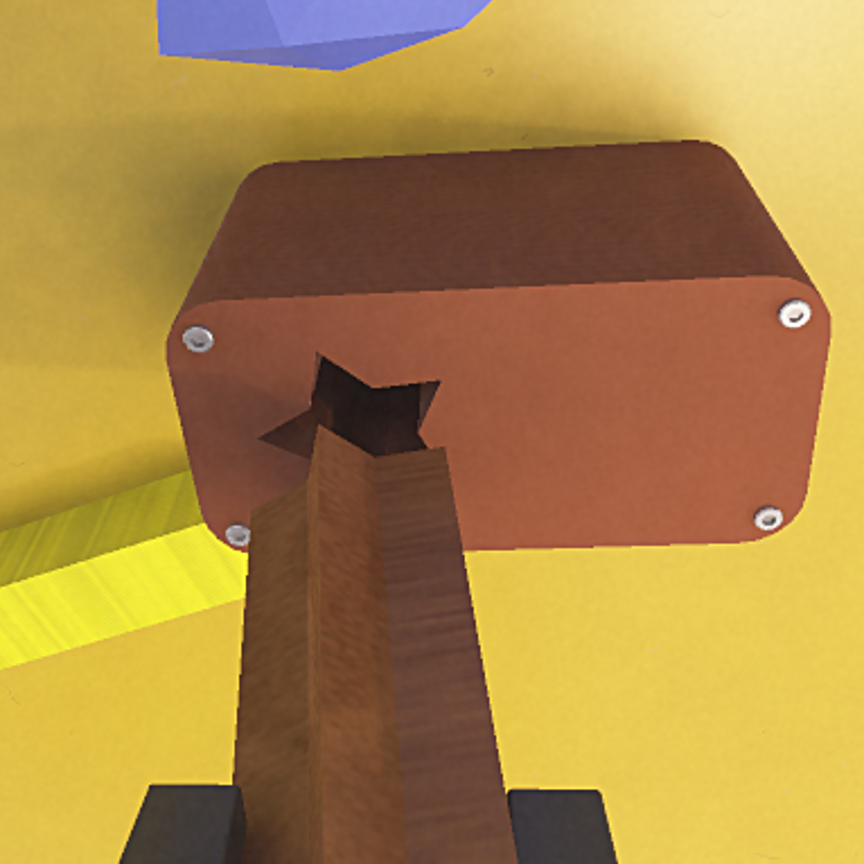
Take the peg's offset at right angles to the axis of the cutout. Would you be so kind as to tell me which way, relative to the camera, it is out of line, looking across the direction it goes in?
Away from the camera
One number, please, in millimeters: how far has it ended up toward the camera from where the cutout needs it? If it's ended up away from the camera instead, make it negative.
-4.8 mm
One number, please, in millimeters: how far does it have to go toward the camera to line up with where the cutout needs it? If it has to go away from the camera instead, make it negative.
+4.8 mm
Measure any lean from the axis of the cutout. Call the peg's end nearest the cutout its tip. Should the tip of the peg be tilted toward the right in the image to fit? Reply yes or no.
yes
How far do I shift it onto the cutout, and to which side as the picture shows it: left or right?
1.1 mm to the left
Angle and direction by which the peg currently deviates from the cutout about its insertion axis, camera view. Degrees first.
2.6° clockwise
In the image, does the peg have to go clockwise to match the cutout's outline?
No.
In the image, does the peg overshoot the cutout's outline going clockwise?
Yes.
